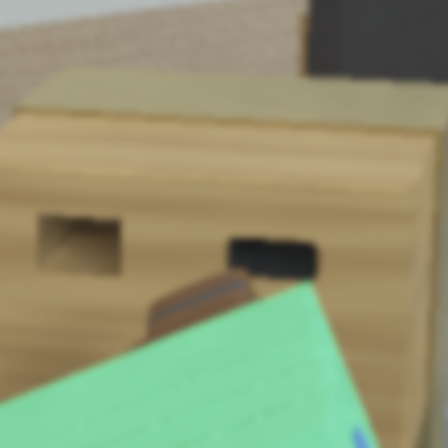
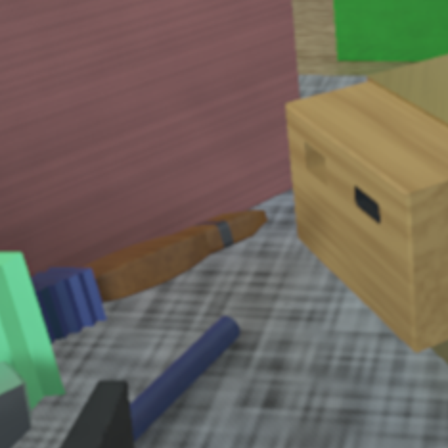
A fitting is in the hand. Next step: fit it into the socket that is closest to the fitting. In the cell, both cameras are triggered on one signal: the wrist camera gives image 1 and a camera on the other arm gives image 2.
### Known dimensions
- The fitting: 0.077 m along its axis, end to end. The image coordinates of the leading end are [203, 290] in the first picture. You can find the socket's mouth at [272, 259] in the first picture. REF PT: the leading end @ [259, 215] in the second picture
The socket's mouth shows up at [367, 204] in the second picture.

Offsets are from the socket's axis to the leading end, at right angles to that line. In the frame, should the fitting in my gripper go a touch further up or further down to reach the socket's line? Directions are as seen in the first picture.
down
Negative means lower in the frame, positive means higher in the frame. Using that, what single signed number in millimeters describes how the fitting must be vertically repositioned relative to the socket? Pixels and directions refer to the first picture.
-3.7 mm
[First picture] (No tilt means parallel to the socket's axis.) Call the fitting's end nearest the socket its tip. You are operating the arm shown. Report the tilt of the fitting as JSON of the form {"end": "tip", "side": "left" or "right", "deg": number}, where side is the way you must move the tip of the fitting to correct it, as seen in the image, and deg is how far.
{"end": "tip", "side": "right", "deg": 13}
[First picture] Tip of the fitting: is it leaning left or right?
Left.
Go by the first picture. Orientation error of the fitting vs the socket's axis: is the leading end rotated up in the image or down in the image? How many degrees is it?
2° down
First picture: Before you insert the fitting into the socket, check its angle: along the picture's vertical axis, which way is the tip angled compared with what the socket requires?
Down
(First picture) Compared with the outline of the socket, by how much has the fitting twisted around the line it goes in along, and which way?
Anticlockwise, 23°.
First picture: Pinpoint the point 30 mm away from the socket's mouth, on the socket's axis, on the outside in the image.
[218, 348]
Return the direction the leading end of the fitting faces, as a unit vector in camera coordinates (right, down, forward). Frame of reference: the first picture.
[-0.02, -0.26, 0.96]
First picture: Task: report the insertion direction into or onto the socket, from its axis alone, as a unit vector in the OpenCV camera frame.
[0.20, -0.30, 0.93]
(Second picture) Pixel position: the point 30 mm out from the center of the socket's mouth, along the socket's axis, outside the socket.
[235, 248]
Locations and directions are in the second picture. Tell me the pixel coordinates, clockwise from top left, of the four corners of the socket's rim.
[353, 183], [379, 204], [381, 226], [354, 205]
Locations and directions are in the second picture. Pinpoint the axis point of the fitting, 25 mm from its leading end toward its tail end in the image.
[149, 262]
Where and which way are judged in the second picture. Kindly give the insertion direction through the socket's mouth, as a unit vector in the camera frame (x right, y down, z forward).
[0.85, -0.23, 0.47]
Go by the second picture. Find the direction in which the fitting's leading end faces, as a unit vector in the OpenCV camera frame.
[0.72, -0.25, 0.65]
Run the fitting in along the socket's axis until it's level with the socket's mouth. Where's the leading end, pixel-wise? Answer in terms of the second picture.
[358, 183]
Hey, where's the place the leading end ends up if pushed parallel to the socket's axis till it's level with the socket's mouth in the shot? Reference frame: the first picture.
[247, 227]
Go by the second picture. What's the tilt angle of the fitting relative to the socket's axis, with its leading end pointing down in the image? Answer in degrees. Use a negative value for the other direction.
-5
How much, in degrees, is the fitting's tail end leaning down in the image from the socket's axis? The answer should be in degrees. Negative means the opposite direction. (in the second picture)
5
